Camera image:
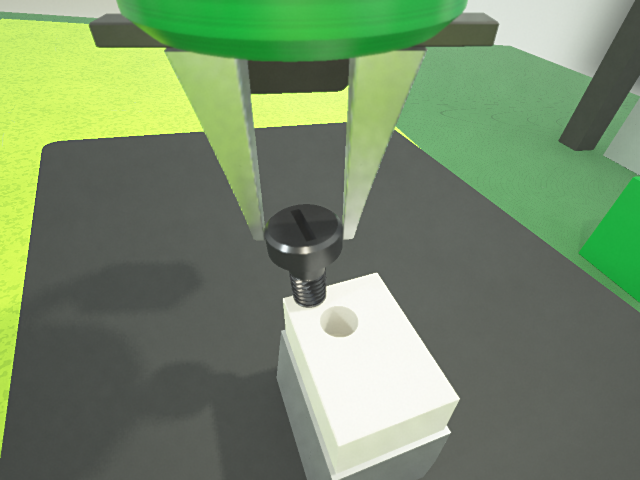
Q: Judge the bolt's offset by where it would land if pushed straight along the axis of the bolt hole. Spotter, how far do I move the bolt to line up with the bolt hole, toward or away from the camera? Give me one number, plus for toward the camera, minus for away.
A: +13.6 mm
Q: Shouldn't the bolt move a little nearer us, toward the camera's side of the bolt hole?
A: Yes
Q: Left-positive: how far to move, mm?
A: -13.1 mm
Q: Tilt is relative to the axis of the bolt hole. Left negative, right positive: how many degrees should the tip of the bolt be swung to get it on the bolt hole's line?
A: -3°
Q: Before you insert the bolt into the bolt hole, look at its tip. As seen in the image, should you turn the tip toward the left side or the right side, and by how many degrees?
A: The left side, 3 degrees
